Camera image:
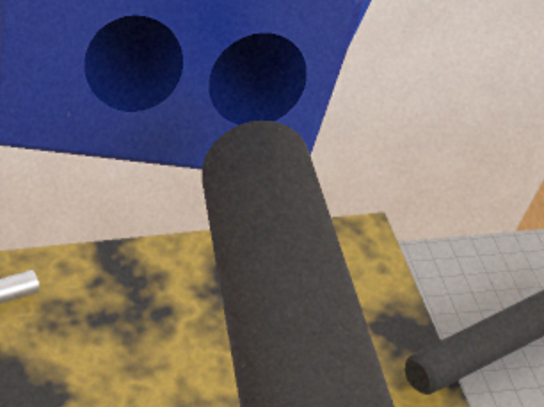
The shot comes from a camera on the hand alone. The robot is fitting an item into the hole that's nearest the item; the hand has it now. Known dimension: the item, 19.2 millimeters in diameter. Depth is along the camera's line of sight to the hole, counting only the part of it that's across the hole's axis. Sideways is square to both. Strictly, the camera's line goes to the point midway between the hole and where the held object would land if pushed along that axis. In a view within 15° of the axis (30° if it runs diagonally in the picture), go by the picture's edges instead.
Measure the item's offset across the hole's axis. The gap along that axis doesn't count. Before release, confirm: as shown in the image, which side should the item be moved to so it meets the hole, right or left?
Right
